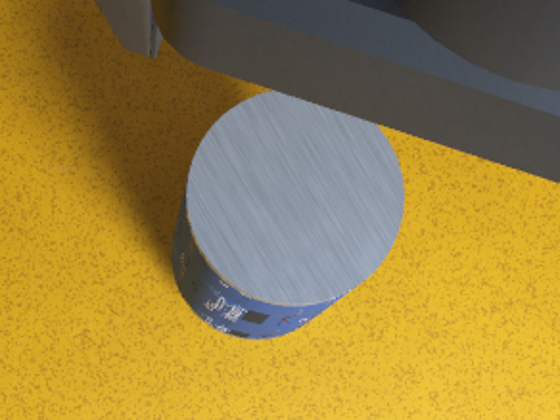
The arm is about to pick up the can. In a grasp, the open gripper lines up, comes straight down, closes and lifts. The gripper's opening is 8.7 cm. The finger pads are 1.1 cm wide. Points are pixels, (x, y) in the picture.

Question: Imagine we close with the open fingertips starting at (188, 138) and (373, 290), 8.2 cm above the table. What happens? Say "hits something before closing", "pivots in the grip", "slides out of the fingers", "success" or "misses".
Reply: success
